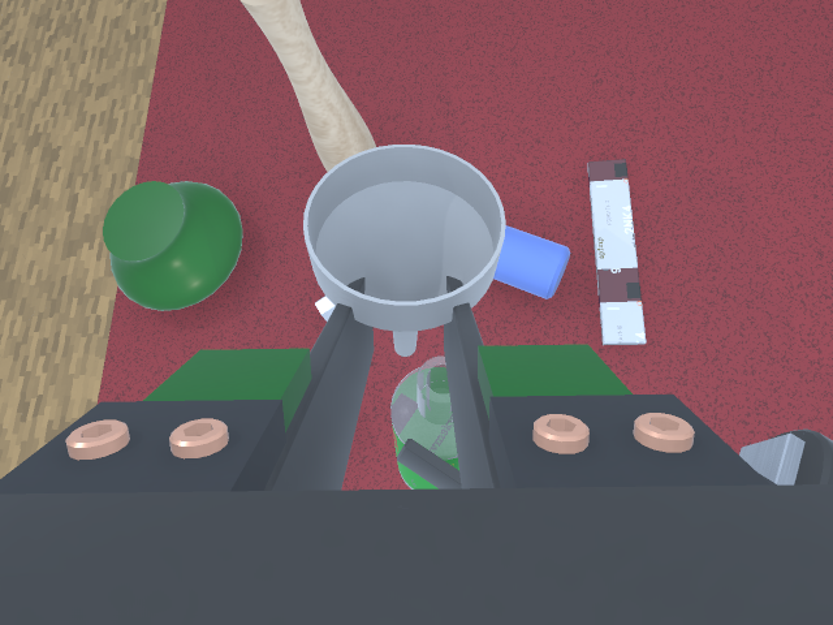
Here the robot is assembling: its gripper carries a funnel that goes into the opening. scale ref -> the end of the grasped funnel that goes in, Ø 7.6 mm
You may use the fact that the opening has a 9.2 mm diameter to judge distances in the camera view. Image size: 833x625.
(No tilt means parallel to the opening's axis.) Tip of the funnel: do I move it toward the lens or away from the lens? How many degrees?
Toward the lens, 2°
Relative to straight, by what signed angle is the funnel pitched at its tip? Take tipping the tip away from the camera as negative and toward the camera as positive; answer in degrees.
-2°
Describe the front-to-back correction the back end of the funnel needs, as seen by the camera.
Leaning away from the camera
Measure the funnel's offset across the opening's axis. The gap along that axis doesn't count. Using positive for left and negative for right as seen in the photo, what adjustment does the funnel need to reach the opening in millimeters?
-11 mm
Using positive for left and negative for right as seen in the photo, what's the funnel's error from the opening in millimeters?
+11 mm
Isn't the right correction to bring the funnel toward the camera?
Yes
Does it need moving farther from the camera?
No.
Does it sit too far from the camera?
Yes.
